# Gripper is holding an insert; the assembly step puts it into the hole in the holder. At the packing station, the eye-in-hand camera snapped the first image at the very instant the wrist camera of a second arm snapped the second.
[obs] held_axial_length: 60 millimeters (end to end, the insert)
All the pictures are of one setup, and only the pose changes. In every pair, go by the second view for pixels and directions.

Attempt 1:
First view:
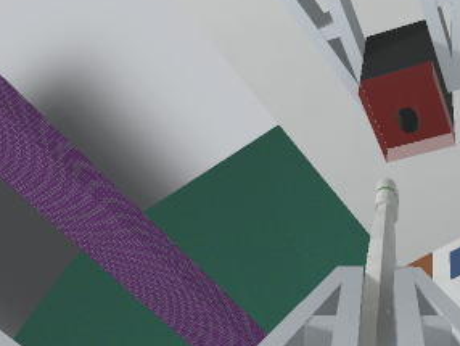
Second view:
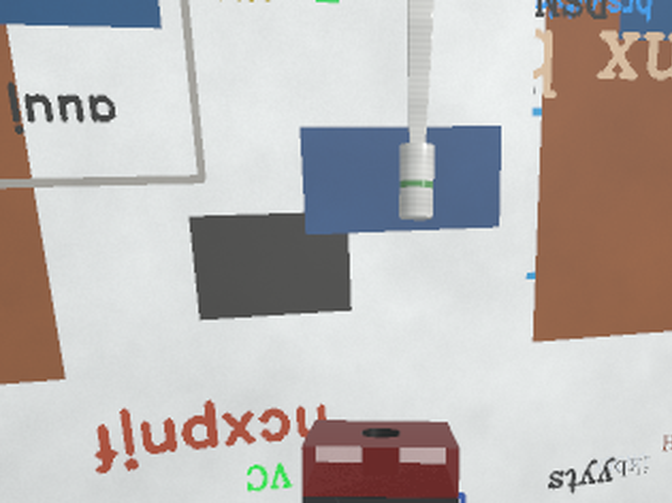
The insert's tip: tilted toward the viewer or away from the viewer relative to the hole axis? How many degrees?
Away, 0.6 degrees
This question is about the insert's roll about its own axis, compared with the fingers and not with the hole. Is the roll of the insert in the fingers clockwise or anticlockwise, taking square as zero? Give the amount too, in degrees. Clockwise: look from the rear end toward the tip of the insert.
Anticlockwise, 18.0 degrees
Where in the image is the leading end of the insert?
[415, 218]

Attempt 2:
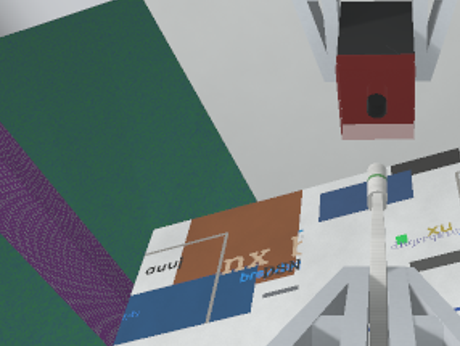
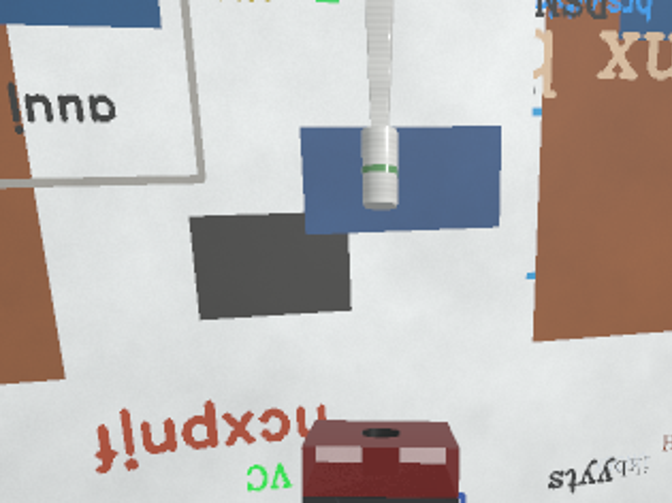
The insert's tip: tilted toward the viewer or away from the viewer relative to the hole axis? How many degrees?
Toward, 2.6 degrees
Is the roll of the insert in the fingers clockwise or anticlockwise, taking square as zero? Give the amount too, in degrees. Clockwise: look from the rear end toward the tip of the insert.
0.0 degrees
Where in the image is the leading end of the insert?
[380, 205]

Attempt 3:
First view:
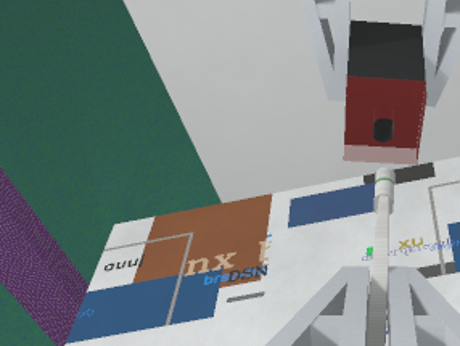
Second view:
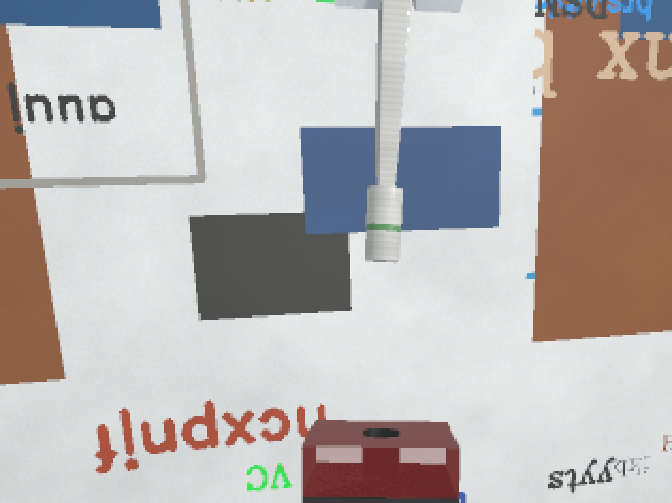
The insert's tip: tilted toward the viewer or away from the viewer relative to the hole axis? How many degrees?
Toward, 0.1 degrees
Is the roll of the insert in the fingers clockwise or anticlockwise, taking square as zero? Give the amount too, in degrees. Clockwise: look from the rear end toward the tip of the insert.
0.0 degrees
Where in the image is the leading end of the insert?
[381, 261]

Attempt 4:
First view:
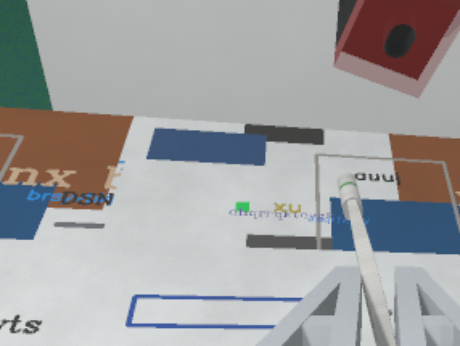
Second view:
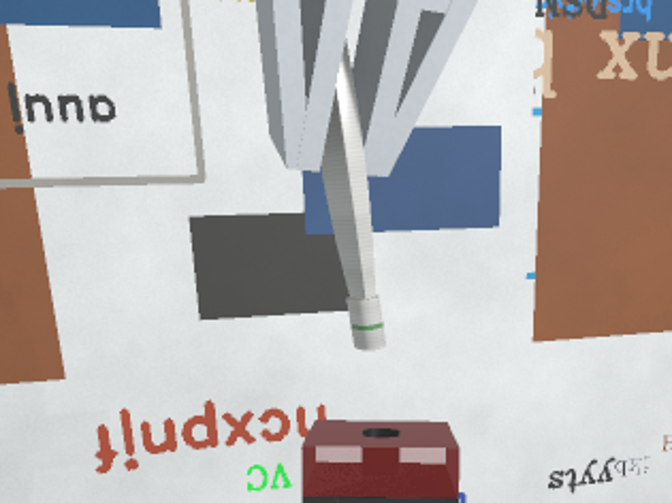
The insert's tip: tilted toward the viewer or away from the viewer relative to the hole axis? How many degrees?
Away, 8.0 degrees
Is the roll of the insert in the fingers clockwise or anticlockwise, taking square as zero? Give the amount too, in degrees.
Anticlockwise, 5.2 degrees
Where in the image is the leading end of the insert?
[370, 346]

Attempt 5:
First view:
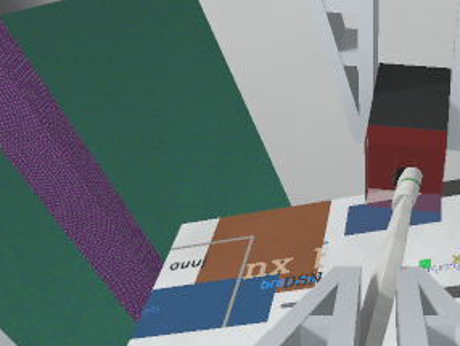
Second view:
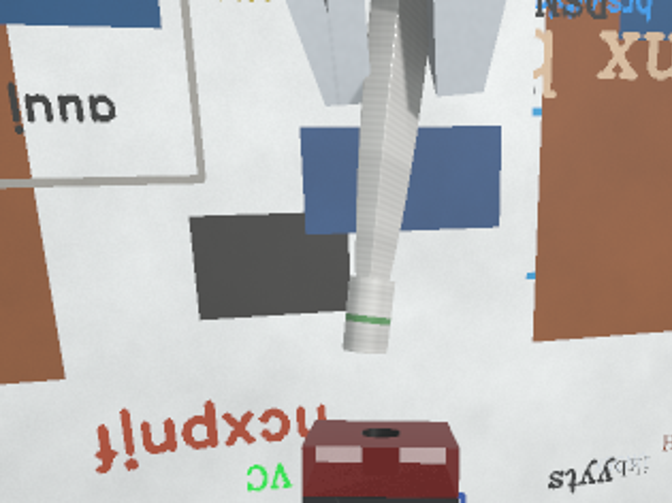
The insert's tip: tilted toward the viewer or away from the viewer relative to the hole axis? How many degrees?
Toward, 1.0 degrees
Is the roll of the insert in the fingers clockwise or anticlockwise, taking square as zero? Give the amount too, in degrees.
Clockwise, 22.2 degrees
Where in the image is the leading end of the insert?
[364, 351]

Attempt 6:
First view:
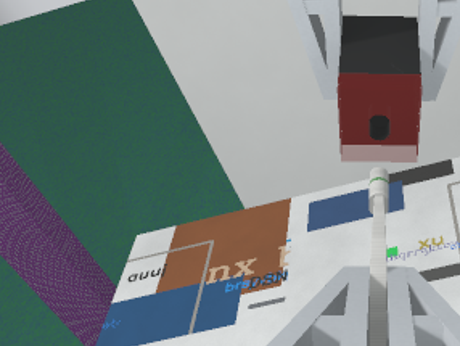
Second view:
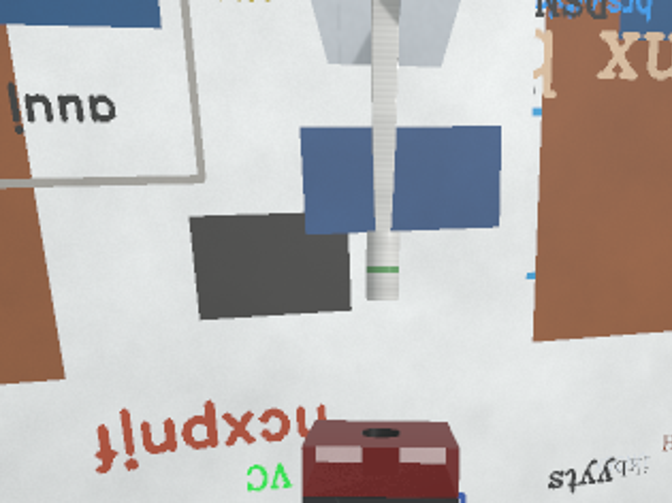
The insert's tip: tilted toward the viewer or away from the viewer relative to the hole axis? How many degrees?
0.0 degrees
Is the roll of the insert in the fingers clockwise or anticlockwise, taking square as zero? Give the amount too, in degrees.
0.0 degrees
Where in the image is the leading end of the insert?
[382, 300]
